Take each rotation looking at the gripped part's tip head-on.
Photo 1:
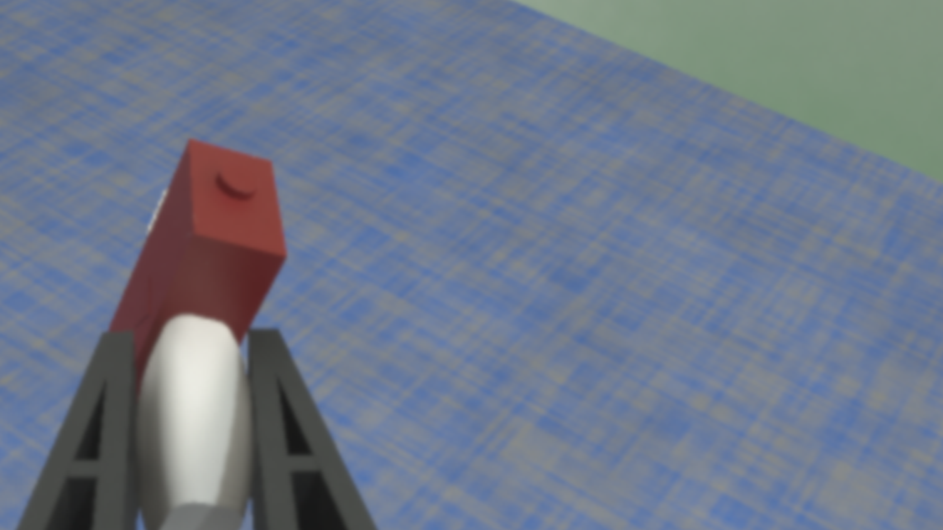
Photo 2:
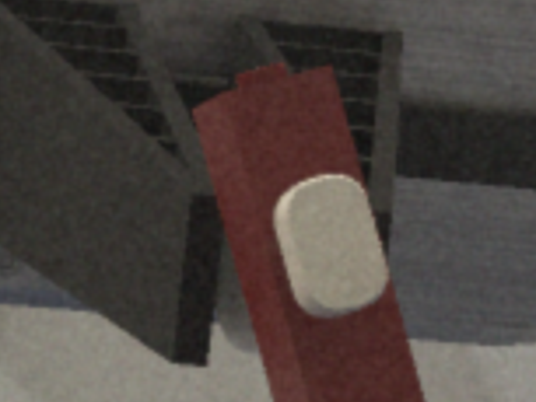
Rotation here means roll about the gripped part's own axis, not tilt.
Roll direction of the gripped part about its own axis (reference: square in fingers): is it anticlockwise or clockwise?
anticlockwise
